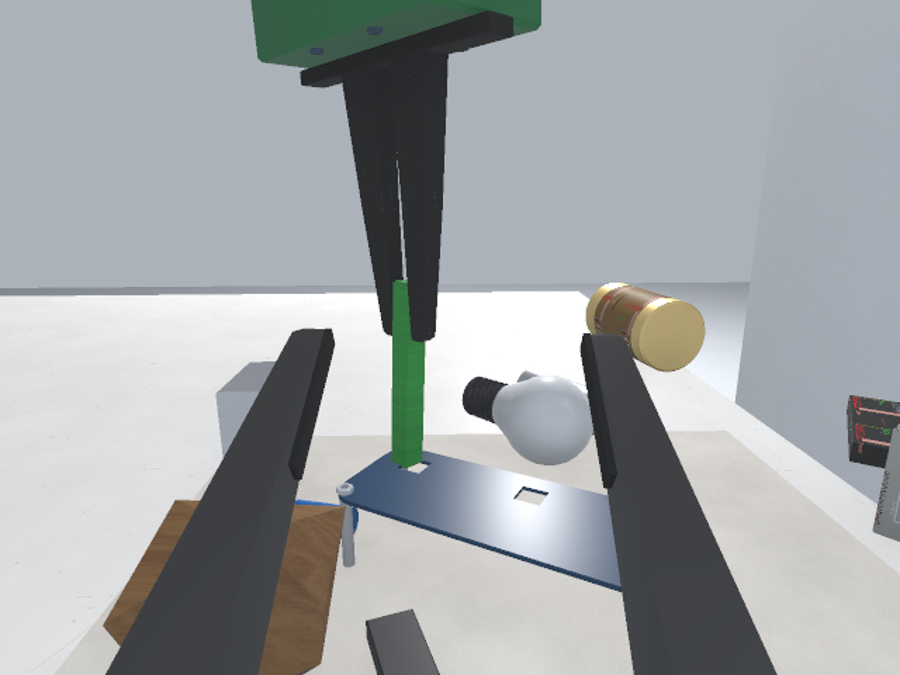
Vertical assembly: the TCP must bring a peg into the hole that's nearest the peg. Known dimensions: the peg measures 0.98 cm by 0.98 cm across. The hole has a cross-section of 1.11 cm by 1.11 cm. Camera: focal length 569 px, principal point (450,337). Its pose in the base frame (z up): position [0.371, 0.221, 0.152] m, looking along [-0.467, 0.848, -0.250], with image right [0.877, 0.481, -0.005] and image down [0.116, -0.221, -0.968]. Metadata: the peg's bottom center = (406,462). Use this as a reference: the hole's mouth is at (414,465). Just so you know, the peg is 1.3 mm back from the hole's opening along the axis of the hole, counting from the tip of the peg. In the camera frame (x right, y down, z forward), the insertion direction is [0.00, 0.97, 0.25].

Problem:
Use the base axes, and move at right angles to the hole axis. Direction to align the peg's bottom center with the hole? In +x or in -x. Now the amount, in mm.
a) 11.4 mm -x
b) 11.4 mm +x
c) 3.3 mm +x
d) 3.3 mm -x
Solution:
c
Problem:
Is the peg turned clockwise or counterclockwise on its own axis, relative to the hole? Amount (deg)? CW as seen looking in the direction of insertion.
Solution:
Hard to tell from this view: probably between 29° clockwise and 2° counterclockwise. I'd look again from closer, or from another side.
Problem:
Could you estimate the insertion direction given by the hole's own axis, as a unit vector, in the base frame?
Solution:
[0.00, 0.00, -1.00]
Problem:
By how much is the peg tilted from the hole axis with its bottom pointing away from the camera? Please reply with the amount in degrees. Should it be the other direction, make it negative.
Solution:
0
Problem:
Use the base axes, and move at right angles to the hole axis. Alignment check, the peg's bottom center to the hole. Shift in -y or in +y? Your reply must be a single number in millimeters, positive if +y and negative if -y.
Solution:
1.4
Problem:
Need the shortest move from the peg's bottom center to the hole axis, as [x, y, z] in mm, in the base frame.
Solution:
[3.3, 1.4, 0.0]
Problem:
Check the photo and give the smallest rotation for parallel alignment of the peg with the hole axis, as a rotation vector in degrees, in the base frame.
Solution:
[1, -2, 0]
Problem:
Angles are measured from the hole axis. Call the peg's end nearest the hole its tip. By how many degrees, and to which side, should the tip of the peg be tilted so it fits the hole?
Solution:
2° to the right
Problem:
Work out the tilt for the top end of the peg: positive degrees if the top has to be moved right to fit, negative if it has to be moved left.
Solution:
-2°
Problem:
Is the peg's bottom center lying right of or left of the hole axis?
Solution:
Left
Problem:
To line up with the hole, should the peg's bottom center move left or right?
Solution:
Right
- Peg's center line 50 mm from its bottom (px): (408,354)
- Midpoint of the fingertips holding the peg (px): (408,337)
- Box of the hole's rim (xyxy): [397, 457, 431, 473]
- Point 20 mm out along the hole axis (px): (413,423)
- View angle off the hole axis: 63°
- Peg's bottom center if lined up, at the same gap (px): (414,462)
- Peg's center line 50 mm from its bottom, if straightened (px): (404,354)
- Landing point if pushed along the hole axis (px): (406,465)
